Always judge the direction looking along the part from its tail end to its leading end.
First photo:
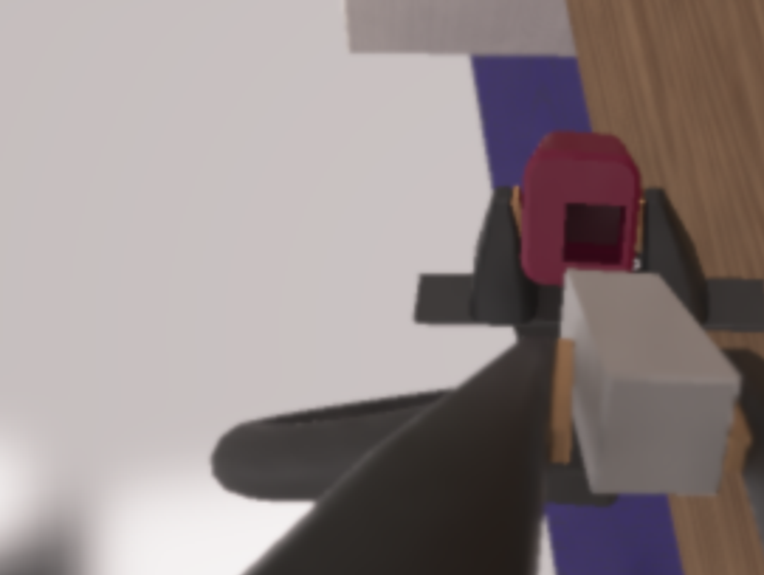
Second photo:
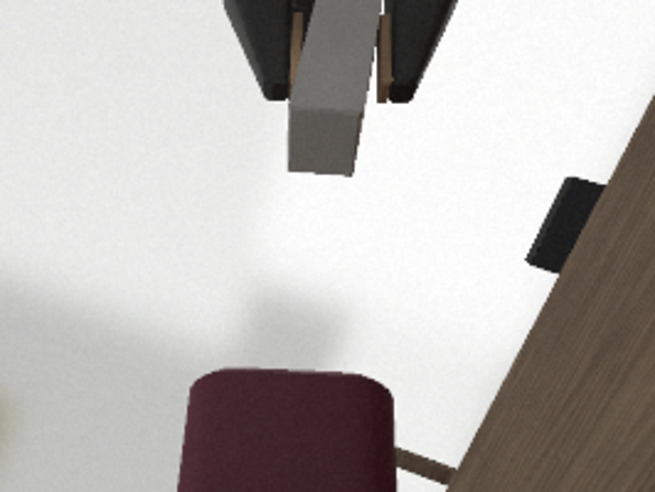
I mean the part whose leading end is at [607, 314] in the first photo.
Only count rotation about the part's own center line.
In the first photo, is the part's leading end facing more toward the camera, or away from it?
Away
